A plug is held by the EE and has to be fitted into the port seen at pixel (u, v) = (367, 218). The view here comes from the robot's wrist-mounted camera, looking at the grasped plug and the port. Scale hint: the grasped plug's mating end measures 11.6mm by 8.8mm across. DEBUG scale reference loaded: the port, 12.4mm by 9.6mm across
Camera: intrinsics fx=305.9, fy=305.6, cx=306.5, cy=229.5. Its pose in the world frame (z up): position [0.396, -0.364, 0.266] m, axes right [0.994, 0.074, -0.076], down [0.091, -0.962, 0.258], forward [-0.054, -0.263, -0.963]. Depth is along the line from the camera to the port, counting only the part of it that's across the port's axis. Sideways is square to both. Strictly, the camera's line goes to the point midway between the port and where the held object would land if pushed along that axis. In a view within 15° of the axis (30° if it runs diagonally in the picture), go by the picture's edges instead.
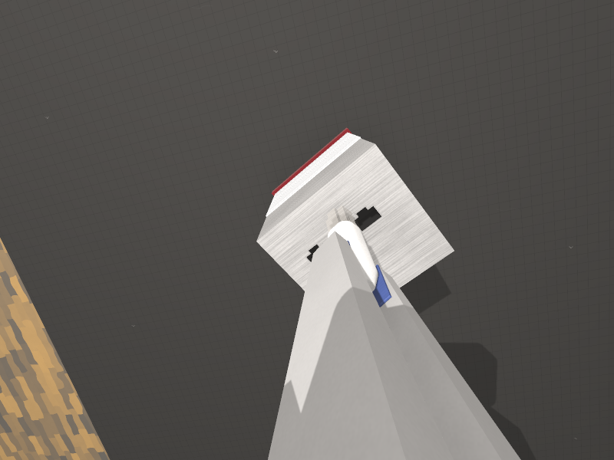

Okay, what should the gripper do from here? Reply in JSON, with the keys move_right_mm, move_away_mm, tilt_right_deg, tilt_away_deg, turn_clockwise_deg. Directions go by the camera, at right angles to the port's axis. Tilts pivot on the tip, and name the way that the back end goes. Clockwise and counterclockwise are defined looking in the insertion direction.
{"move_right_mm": 12.7, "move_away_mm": 9.0, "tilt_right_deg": 2, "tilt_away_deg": -15, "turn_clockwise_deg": 10}
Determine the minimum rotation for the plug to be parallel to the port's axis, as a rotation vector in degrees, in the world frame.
[-14, -6, 1]
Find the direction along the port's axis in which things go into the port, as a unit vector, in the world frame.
[-0.08, 0.08, -0.99]
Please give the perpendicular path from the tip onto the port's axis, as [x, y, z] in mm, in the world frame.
[15.5, -1.4, -1.4]
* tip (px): (338, 216)
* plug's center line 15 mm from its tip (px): (344, 234)
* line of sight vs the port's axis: 21°
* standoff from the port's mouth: 4.3 mm
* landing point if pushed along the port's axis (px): (337, 214)
